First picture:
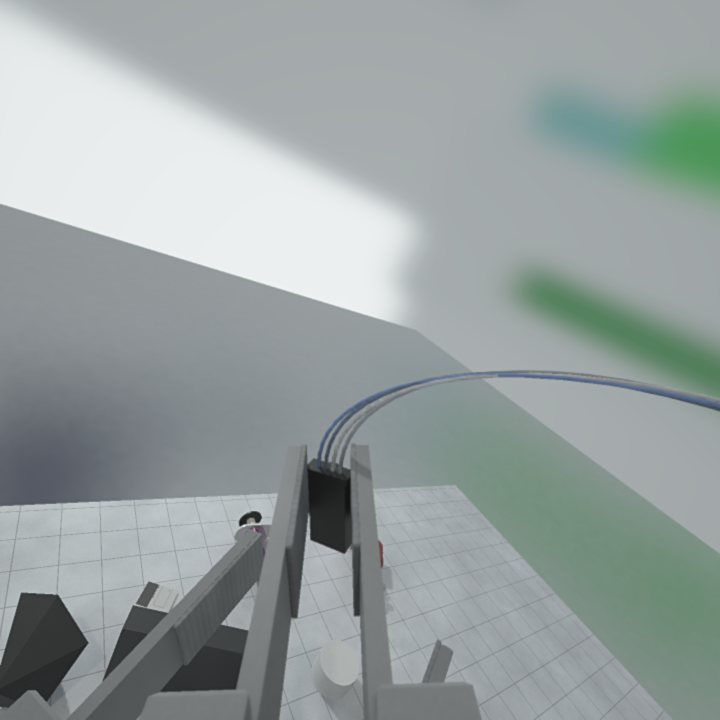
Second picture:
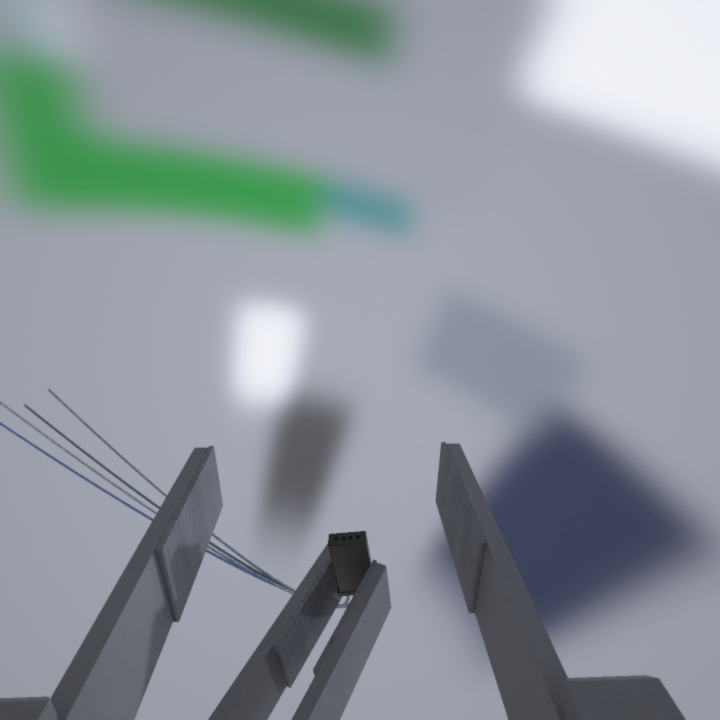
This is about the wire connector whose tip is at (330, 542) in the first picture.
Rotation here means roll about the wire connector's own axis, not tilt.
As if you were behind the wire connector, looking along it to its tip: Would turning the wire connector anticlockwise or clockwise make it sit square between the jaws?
anticlockwise
